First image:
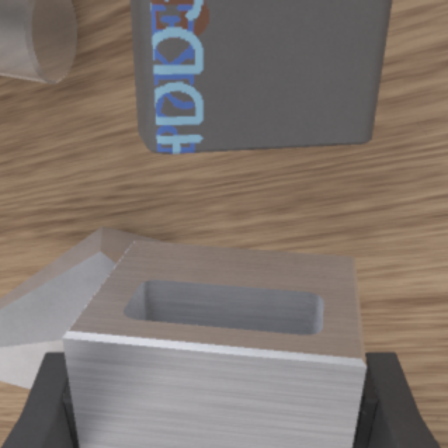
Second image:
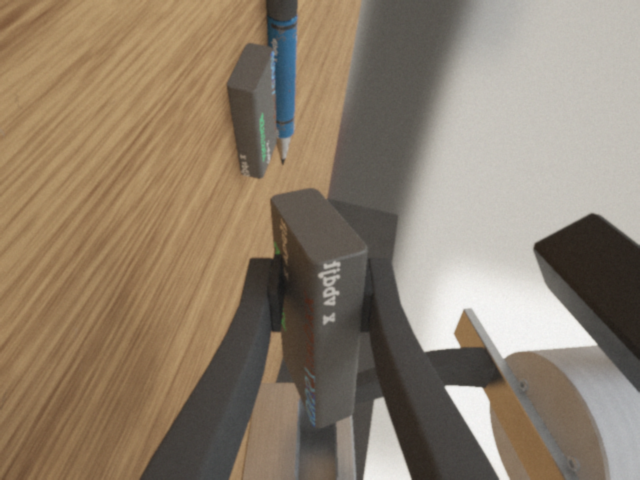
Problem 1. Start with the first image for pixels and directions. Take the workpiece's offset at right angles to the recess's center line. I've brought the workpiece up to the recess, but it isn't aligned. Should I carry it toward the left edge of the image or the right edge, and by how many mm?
The left edge, 3.5 mm
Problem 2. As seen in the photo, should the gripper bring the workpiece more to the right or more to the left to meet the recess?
It should bring it more to the left.
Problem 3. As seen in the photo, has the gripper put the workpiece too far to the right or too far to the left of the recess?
It has put it too far to the right.
